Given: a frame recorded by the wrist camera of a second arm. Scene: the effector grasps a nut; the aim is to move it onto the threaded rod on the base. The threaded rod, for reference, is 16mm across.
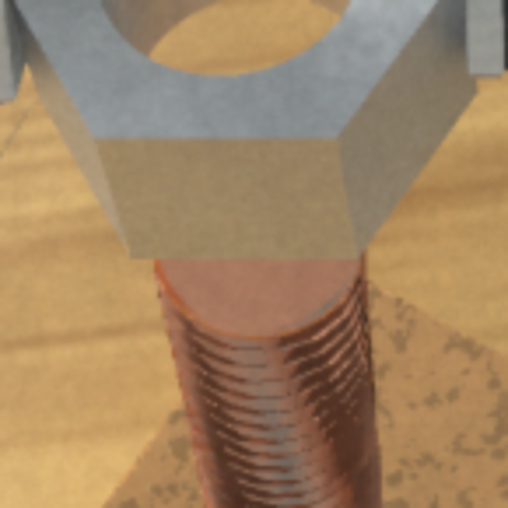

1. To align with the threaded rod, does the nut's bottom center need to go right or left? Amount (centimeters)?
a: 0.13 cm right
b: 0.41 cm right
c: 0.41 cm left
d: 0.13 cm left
d
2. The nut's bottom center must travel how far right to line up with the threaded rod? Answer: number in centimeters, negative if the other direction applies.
-0.13
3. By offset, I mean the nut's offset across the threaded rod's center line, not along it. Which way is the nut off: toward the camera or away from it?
Away from the camera, 1.0 mm.
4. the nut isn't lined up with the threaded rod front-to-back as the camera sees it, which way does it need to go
forward, toward the camera
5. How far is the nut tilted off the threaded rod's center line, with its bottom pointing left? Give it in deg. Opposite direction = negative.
-2.9
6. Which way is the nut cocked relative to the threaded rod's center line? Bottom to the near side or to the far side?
near side
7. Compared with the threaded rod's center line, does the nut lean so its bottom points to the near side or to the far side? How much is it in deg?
near side, 3.8°
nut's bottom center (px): (257, 97)
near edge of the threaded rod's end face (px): (269, 327)
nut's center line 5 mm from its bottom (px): (247, 50)
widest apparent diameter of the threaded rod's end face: 199 px
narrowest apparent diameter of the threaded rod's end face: 176 px
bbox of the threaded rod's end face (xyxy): [158, 151, 356, 327]
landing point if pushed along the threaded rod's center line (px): (273, 224)
